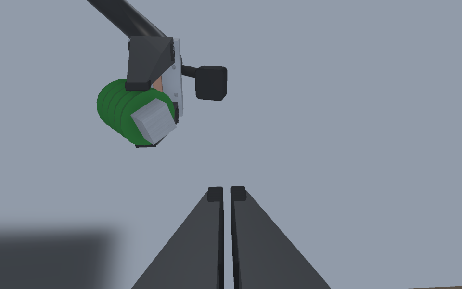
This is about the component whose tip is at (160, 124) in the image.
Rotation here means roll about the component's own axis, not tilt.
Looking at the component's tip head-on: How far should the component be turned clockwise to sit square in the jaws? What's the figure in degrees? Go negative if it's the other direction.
19.4

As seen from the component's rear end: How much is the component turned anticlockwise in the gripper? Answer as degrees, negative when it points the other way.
-19.4
